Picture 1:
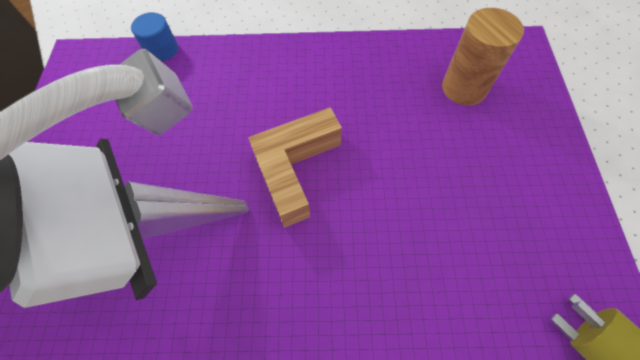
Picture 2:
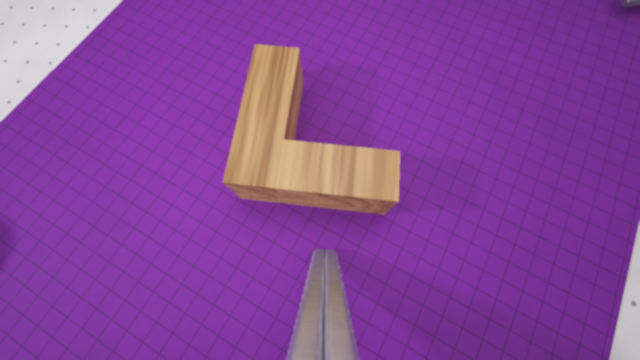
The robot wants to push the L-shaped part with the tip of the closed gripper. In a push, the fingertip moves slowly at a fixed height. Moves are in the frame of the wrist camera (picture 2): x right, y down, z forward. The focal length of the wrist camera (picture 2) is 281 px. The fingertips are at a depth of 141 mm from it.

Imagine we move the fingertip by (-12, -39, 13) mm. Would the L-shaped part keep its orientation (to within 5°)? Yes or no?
Yes

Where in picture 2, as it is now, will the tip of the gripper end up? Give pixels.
(303, 175)

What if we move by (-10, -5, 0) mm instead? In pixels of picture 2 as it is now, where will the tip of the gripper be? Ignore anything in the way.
(305, 242)

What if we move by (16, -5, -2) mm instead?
(356, 243)

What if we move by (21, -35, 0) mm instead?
(367, 183)

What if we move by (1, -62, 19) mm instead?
(326, 134)

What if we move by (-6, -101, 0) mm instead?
(313, 51)
